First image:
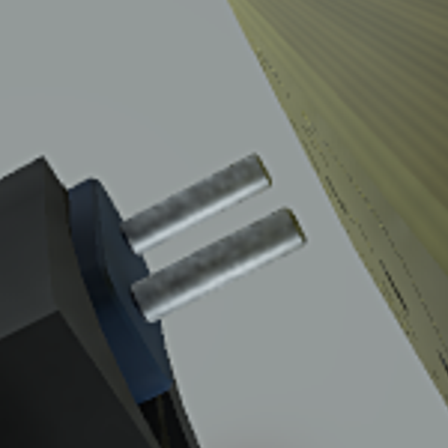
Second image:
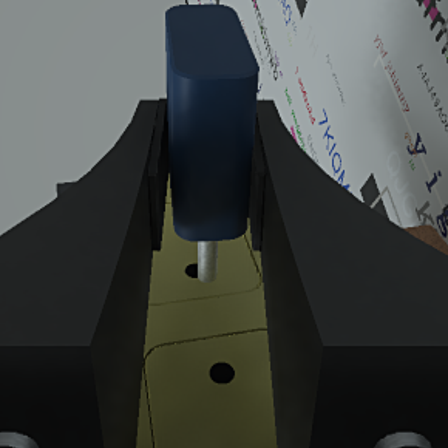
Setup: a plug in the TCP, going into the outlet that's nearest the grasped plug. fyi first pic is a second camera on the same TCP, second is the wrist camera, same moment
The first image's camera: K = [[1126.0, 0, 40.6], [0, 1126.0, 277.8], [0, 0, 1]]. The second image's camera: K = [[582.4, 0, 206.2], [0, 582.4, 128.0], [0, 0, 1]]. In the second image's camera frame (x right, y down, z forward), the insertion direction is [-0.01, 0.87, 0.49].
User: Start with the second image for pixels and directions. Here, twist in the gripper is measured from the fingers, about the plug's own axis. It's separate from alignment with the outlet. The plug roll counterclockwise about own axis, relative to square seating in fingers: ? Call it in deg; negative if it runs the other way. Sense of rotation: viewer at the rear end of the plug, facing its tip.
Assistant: 6
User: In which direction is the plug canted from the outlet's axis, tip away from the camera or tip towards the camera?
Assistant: away
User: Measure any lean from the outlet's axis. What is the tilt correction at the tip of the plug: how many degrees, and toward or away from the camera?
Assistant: 2° toward the camera
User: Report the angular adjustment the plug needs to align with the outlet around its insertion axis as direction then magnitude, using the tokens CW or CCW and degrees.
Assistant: CCW 5
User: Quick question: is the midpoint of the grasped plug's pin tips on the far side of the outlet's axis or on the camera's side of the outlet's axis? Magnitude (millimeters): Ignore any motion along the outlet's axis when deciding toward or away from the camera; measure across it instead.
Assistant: 6.9 mm to the camera's side
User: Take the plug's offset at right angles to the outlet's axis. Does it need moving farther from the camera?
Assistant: Yes.
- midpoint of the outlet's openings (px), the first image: (322, 174)
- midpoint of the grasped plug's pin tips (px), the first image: (281, 194)
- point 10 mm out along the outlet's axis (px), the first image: (242, 215)
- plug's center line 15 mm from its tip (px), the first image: (155, 258)
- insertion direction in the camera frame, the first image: [0.86, -0.45, -0.23]
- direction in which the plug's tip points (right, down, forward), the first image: [0.87, -0.45, -0.20]
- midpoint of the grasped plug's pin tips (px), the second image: (202, 248)
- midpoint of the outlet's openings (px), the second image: (188, 244)
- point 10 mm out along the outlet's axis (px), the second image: (188, 213)
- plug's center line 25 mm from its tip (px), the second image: (204, 163)
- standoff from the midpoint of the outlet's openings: 4.9 mm
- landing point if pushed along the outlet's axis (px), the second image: (202, 263)
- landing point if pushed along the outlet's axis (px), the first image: (323, 172)
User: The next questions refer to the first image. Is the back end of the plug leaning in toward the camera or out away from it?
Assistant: toward
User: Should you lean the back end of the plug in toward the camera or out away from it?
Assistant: away
